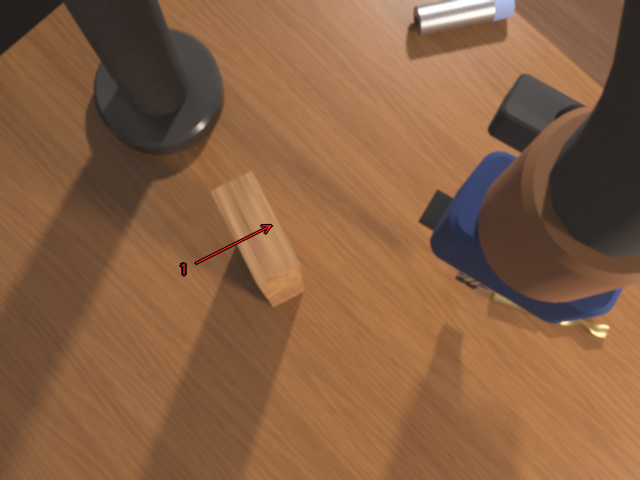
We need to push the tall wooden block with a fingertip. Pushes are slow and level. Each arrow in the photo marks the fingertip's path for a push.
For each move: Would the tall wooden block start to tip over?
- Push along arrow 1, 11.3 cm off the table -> Yes.
